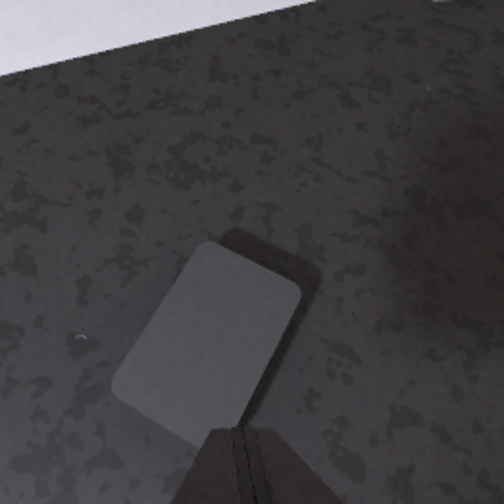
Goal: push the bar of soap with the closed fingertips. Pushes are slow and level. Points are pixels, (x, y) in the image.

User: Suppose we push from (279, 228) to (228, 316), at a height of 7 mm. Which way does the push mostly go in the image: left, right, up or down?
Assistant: down

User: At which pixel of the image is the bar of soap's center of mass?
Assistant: (210, 345)

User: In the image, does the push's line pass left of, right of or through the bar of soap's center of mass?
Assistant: Through it

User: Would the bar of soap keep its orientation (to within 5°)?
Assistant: Yes.
